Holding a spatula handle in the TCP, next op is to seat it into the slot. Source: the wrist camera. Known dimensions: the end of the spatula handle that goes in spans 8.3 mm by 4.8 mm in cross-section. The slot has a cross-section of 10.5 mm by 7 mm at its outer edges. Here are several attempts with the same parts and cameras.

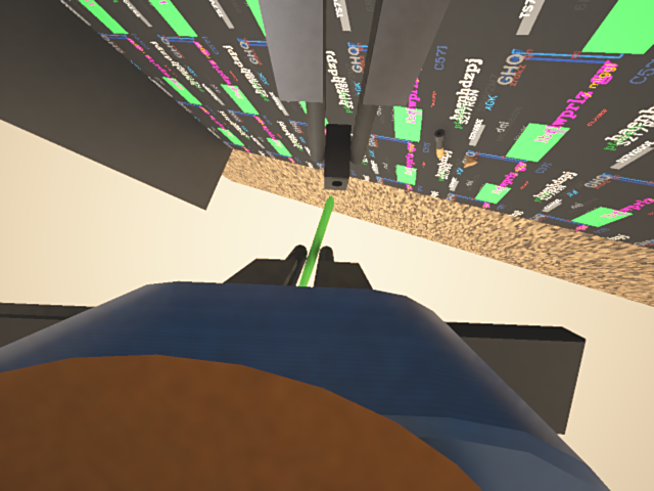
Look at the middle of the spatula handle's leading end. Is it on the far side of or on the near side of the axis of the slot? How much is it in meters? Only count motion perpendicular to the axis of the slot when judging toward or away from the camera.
far side, 0.0122 m

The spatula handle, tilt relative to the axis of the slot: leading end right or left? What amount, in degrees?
right, 15 degrees

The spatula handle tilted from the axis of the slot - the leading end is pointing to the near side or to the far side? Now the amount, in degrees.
far side, 4 degrees

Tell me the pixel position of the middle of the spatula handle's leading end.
(331, 197)

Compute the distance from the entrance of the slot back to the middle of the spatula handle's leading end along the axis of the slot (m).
0.0059 m

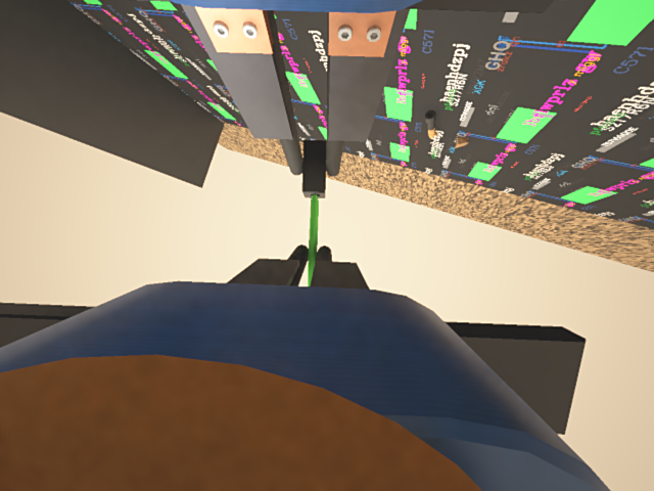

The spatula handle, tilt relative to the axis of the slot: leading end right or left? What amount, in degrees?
right, 1 degree

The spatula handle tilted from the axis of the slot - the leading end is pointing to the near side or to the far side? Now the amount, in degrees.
far side, 15 degrees

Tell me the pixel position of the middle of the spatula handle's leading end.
(315, 196)

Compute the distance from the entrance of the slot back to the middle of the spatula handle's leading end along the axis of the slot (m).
0.0008 m
